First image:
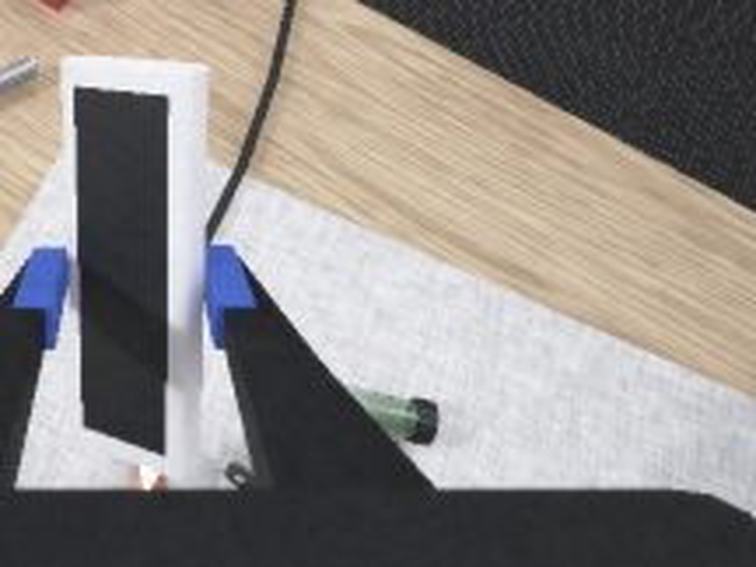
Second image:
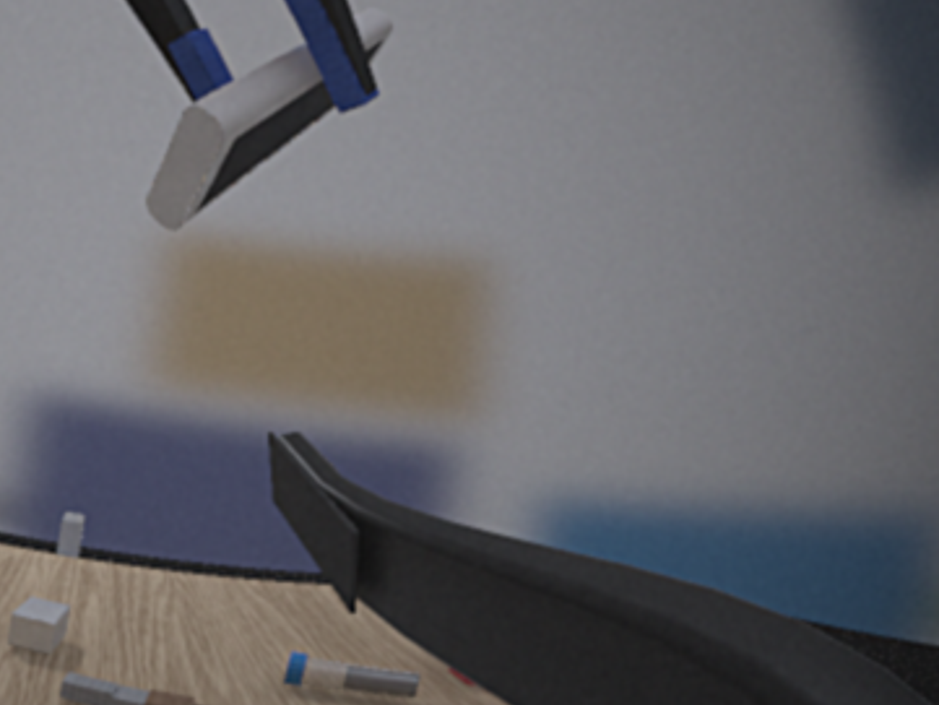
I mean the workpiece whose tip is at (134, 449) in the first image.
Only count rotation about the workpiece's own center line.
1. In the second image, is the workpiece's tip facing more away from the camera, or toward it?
toward
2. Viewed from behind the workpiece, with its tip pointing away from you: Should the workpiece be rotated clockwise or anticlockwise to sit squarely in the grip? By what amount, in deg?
anticlockwise, 31°
